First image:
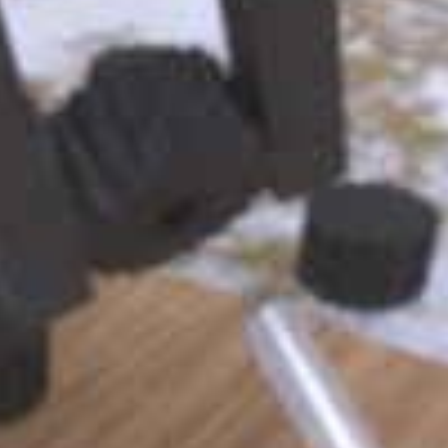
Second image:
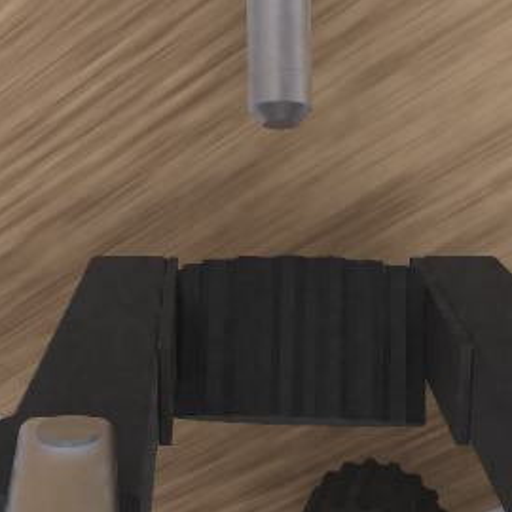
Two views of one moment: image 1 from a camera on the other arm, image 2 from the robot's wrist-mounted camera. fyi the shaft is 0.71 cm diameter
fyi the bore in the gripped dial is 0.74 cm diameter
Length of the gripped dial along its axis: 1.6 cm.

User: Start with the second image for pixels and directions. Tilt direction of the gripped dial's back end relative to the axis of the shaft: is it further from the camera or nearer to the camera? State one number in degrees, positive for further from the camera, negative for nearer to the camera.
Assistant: 1
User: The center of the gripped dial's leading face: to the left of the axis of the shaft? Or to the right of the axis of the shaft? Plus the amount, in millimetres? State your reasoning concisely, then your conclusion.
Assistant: Leading end at [300, 275], shaft at [280, 124]
Gap along the axis ≈ 16.0 mm
Pushed straight on, it lands at [298, 132]
Its miss has a component of 17.9 px to the right
Scale that way ≈ 9.13 px/mm
Offset = 17.9 / 9.13 = 2.0 mm
So: right, 2.0 mm
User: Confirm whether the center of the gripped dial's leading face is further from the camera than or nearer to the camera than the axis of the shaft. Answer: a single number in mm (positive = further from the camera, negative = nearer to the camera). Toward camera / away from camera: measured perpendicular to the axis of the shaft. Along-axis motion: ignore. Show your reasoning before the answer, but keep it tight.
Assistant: The second image: leading end at [300, 275], shaft at [280, 124]
The first image: leading end at [178, 216], shaft at [259, 306]
Let g be the gap along the axis, d the offset away from the second image's camera, and s the offset to the right in the second image
s ≈ 2.0 mm
In the second image it looks 16.3 mm out along the axis: 0.96 g + 0.28 d = 16.3
In the first image it looks 14.6 mm out along the axis: 0.96 g - 0.28 d + 0.09 s = 14.6
Solving: g = 16.0 mm, d = 3.4 mm
So: 3.4
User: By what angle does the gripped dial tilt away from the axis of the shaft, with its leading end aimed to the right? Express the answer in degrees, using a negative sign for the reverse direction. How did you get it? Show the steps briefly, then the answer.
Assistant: Leading end at [300, 275]
10 mm back along its center line: [298, 368]
If it were straight, that would be at [301, 367]
The difference has a component of 3.2 px to the left
At about 9.4 px/mm, that's 3.2 / 9.4 = 0.3 mm
Its back end leans asin(0.3 / 10) = 2° that way, so its leading end points to the right
So: 2
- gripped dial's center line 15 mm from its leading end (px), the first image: [125, 118]
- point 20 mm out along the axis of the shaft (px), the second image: [282, 307]
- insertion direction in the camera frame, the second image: [0.00, -0.98, 0.21]
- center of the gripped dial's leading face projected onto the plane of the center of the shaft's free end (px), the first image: [241, 323]
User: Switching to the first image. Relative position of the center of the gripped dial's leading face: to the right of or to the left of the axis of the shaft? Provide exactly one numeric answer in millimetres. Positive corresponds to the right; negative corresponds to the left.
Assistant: -2.9
